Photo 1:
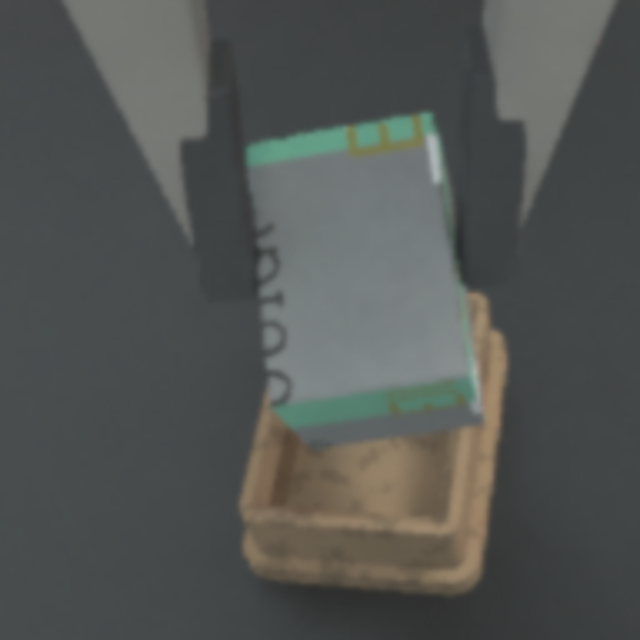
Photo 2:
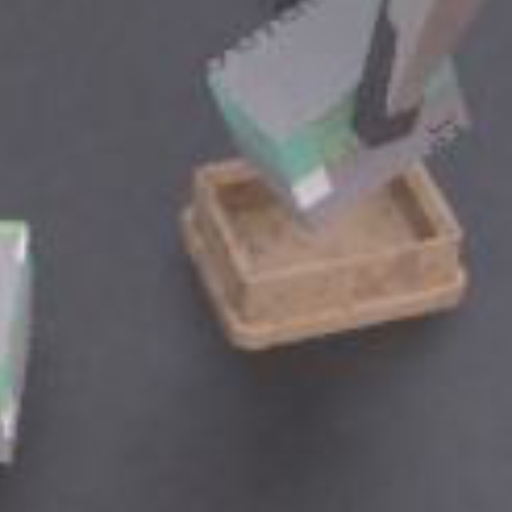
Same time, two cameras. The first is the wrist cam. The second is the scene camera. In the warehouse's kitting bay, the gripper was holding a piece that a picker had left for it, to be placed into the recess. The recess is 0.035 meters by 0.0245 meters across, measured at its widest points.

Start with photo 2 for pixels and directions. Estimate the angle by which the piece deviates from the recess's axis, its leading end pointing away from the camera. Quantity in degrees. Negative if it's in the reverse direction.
10
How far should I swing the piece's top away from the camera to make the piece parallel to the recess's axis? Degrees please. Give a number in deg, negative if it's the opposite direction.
10
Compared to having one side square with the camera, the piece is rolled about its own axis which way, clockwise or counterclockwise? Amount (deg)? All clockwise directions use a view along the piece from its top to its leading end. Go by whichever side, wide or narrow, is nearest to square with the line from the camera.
counterclockwise, 19°
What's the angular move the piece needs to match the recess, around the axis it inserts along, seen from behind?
12 degrees clockwise
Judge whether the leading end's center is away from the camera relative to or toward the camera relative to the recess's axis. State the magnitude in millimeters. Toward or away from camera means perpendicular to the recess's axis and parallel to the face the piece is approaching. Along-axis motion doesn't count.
toward, 3.2 mm
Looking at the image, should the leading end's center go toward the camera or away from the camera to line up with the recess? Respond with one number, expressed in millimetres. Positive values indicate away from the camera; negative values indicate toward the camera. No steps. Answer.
3.2
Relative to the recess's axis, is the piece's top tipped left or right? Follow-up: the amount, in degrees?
left, 17°
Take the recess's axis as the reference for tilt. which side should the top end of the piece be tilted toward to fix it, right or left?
right
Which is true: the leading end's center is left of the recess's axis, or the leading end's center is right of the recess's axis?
right
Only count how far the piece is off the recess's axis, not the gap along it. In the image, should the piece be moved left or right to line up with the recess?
Left
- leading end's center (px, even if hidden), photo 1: [384, 318]
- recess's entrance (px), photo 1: [368, 401]
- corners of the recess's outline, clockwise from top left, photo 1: [308, 305], [463, 311], [435, 510], [265, 499]
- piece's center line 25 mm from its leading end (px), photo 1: [353, 255]
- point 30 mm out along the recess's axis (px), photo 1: [334, 272]
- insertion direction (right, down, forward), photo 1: [0.15, 0.53, 0.84]
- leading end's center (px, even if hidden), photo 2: [355, 143]
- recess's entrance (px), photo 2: [326, 203]
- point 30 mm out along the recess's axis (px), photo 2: [340, 76]
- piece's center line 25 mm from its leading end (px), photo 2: [321, 50]
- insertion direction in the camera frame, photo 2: [-0.02, 0.67, 0.74]
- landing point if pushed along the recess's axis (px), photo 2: [346, 217]
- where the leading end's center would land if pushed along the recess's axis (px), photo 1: [400, 391]
